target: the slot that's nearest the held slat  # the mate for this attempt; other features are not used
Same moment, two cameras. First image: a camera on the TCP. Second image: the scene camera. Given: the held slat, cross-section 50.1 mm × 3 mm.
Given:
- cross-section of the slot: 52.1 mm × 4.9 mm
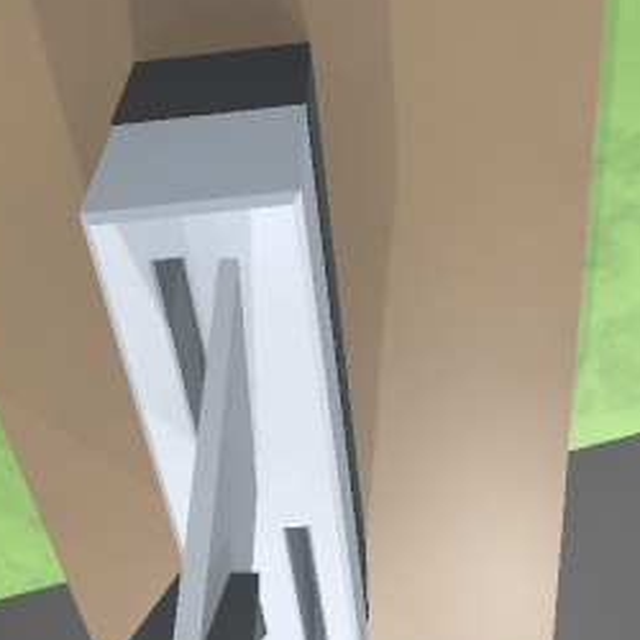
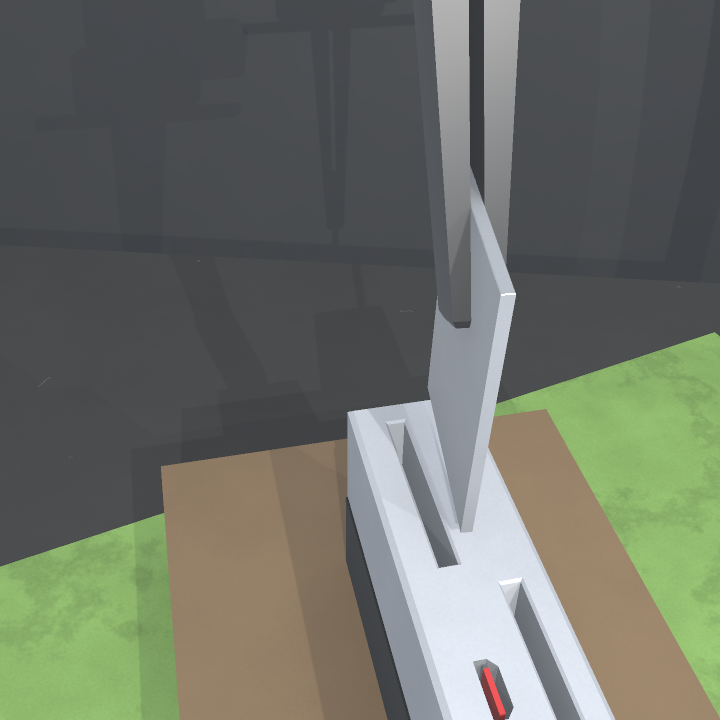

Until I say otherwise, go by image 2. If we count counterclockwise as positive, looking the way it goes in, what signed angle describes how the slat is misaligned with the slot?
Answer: -6°
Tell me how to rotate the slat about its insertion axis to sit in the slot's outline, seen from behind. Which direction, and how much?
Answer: Counterclockwise, 6 degrees
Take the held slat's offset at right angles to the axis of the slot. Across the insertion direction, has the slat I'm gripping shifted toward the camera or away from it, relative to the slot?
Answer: It has shifted away from the camera.
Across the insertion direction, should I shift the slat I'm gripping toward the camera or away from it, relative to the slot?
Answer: I should shift it toward the camera.
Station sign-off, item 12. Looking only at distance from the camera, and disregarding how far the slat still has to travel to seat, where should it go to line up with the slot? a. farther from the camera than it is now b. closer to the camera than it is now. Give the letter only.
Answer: b
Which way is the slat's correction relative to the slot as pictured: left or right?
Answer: Left
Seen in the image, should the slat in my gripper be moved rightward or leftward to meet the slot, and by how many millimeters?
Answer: Leftward, 6.7 mm
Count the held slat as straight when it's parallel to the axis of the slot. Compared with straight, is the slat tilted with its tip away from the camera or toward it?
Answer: It's tilted with its tip away from the camera.
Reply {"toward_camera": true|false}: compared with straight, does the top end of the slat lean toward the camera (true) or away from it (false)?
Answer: {"toward_camera": true}
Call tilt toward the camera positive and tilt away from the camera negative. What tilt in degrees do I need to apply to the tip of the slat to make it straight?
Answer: +5°
